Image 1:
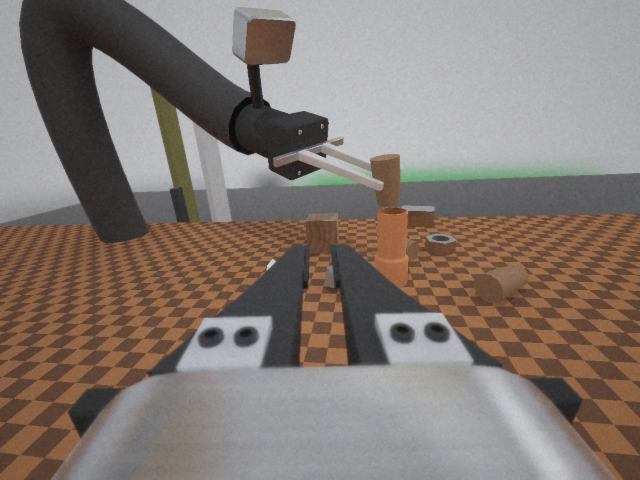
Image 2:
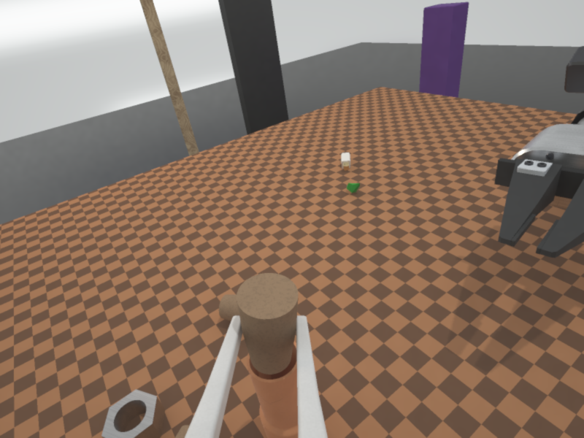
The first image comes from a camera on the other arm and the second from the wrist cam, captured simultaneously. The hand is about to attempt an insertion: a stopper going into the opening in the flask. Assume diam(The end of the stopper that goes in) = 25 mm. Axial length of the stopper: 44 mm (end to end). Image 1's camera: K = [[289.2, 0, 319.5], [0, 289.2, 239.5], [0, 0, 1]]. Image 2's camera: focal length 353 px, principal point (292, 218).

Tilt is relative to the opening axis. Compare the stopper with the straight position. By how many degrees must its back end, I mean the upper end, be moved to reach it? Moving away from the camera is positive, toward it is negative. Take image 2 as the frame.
+4°
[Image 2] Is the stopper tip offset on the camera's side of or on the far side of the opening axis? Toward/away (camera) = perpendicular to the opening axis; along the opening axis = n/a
camera's side
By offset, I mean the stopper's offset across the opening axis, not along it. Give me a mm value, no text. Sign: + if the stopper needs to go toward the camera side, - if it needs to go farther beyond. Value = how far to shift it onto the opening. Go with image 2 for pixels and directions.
-4
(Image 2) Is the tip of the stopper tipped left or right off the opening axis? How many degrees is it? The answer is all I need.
left, 7°
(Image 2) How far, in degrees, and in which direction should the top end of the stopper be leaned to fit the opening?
7° to the left
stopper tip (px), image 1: (388, 202)
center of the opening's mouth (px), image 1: (392, 210)
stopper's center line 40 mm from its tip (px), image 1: (385, 161)
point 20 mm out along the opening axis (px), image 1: (393, 190)
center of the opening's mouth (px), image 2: (273, 356)
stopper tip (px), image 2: (271, 355)
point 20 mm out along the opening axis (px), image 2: (266, 331)
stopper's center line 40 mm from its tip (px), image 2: (267, 300)
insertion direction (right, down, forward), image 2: [0.14, 0.83, 0.54]
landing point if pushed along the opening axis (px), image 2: (273, 364)
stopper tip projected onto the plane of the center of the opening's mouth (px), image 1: (388, 210)
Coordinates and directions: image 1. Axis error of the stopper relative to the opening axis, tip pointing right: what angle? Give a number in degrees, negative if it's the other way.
6
